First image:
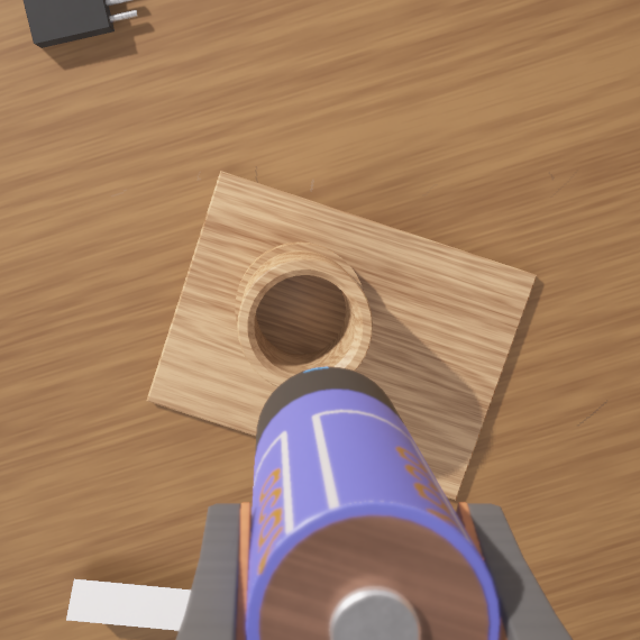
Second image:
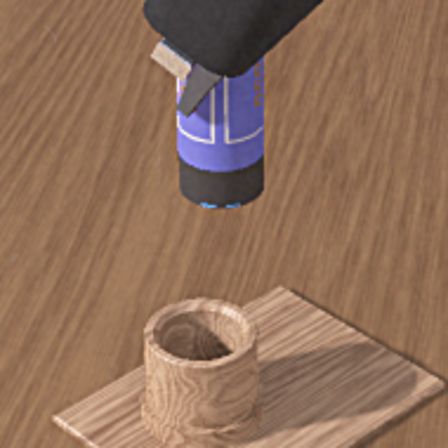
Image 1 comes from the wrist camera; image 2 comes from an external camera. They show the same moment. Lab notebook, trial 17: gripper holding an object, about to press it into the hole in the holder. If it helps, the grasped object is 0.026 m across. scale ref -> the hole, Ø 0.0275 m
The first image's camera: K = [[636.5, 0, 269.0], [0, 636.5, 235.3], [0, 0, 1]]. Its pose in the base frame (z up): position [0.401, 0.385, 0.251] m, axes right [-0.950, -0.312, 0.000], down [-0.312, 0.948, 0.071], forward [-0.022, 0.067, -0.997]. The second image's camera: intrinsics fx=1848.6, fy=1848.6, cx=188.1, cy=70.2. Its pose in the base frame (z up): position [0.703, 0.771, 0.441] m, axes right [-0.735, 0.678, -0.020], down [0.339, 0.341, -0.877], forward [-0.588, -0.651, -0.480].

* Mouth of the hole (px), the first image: (305, 326)
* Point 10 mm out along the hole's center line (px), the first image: (307, 335)
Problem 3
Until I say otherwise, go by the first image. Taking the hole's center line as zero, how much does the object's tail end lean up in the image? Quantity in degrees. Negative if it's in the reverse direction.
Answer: 0.0
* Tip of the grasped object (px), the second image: (221, 186)
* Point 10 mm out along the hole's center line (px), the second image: (200, 305)
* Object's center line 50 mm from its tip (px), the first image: (373, 626)
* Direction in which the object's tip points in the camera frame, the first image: [0.00, -0.07, 1.00]
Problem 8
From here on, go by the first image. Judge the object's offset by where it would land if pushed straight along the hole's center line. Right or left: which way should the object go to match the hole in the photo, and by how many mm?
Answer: Left, 1 mm
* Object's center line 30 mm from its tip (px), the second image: (220, 100)
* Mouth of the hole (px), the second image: (201, 331)
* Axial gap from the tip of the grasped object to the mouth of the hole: 57 mm
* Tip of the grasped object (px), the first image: (328, 436)
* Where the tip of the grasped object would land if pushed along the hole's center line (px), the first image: (308, 355)
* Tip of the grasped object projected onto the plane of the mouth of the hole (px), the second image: (223, 336)
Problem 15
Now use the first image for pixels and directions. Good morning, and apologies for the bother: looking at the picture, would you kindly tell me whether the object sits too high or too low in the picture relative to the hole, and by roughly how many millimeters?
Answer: Too low, by 8 mm
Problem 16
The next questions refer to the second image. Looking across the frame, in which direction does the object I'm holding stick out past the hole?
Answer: To the right.
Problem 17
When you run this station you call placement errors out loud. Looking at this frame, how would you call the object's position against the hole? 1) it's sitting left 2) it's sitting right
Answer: 2
